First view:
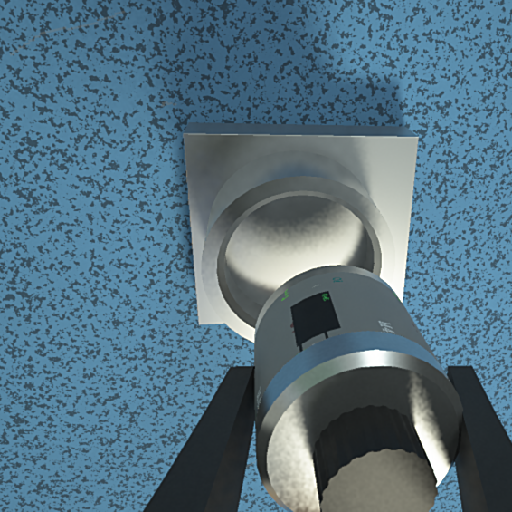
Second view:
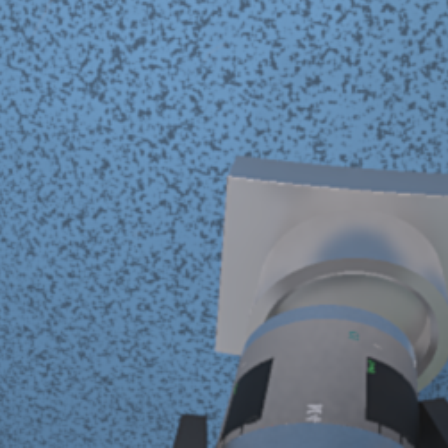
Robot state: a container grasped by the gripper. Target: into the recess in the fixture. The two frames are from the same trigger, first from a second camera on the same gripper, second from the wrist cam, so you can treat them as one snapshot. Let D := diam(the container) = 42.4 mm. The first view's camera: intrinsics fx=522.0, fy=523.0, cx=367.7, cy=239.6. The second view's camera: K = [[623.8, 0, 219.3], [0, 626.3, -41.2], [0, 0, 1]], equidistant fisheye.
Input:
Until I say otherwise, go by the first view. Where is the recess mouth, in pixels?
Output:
(302, 269)
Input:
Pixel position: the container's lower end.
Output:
(331, 332)
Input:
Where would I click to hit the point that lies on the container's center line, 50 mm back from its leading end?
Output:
(369, 461)
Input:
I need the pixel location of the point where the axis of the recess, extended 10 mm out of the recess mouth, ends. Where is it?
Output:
(305, 284)
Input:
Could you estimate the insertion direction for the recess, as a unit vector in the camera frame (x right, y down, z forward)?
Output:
[-0.21, -0.40, 0.89]
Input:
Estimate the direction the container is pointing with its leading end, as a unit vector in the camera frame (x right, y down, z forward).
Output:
[-0.21, -0.33, 0.92]
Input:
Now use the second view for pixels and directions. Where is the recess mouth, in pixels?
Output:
(349, 343)
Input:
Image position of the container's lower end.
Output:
(328, 362)
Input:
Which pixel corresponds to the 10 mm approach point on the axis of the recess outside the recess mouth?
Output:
(349, 365)
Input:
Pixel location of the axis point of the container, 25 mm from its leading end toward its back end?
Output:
(320, 438)
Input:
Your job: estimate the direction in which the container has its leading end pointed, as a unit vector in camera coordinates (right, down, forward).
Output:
[0.20, -0.15, 0.97]
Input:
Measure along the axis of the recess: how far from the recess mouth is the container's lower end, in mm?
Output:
21 mm
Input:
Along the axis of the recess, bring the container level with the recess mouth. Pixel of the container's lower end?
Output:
(331, 315)
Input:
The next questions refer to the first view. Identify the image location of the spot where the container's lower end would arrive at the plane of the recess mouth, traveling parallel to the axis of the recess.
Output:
(322, 295)
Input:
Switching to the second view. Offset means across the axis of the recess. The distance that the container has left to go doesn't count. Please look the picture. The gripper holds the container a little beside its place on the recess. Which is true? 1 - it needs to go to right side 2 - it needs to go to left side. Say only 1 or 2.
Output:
1
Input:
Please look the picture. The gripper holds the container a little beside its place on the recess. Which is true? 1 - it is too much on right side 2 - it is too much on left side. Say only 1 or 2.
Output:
2
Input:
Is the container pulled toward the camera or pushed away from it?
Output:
pulled
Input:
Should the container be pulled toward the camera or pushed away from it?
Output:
pushed
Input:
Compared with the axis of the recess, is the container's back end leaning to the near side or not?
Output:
No
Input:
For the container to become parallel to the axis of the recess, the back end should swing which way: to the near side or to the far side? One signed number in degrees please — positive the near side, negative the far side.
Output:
4
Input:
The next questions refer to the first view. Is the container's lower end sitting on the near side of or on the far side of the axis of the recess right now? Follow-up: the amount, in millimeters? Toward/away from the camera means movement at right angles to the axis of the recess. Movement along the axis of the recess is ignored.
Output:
Far side, 11 mm
